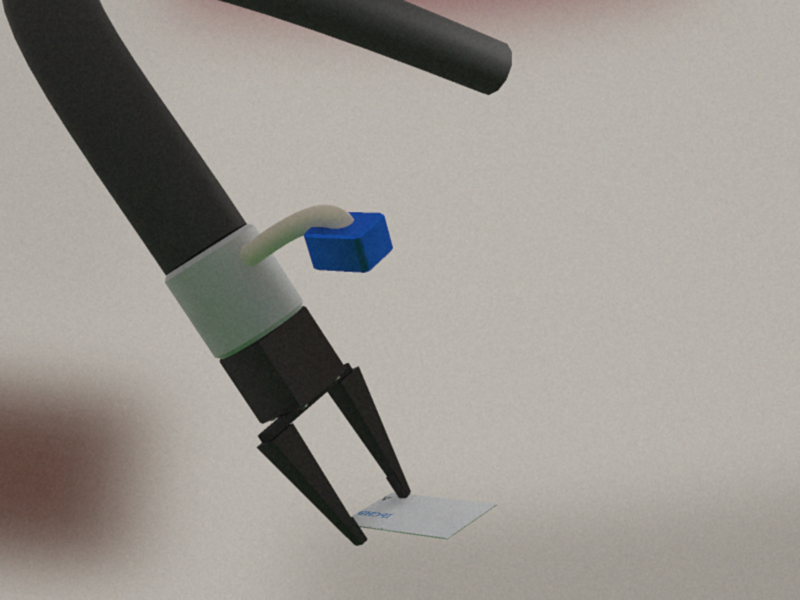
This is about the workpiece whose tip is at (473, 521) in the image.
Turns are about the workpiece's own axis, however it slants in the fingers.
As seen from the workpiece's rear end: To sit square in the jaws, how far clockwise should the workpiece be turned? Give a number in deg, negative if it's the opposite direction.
+13.6
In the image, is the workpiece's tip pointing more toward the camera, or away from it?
toward
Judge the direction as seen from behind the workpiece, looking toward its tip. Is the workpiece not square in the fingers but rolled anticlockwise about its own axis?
yes
